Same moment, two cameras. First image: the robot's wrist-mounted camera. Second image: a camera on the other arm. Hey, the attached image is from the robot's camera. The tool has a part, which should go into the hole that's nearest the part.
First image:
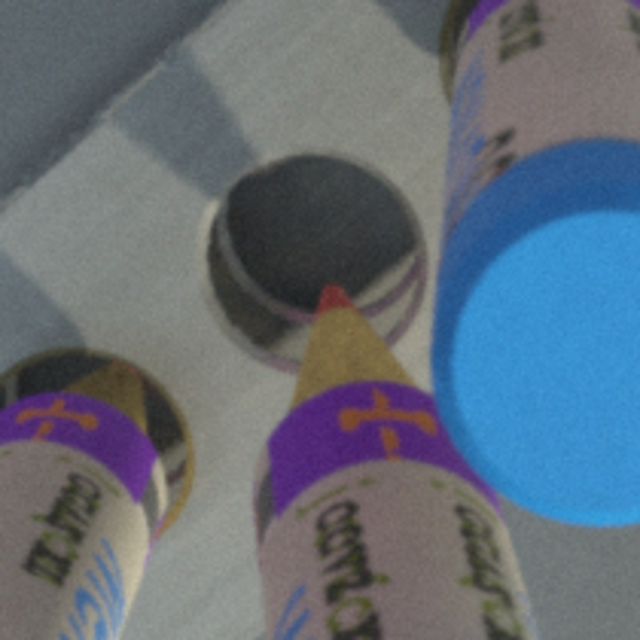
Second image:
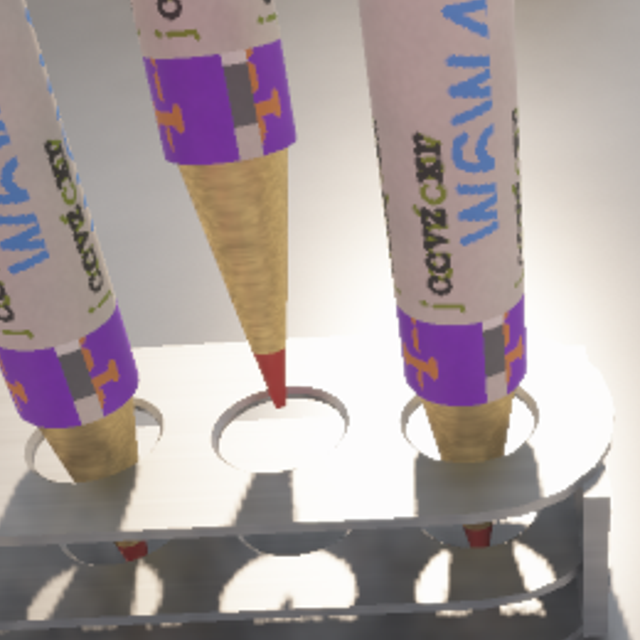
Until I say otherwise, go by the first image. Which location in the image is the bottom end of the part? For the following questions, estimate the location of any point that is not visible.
(332, 293)

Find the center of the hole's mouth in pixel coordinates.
(311, 264)

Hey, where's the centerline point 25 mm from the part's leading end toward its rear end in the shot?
(360, 436)

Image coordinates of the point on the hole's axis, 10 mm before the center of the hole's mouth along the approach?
(301, 299)

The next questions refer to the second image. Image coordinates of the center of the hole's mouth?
(280, 427)

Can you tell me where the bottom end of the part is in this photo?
(280, 405)

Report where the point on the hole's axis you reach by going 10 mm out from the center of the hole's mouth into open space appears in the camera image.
(266, 362)

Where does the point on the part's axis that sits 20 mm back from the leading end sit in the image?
(252, 256)

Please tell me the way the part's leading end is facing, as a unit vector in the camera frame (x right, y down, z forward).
[0.10, 0.89, 0.44]

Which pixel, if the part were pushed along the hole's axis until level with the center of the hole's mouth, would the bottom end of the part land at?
(282, 415)

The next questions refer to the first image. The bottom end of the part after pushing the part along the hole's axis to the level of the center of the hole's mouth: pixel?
(334, 288)

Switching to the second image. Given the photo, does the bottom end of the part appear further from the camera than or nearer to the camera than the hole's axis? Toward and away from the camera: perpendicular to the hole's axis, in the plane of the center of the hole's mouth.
Further

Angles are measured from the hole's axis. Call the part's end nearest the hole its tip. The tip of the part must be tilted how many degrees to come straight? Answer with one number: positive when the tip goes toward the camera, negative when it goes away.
-10°

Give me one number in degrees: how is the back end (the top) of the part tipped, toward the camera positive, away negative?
-10°
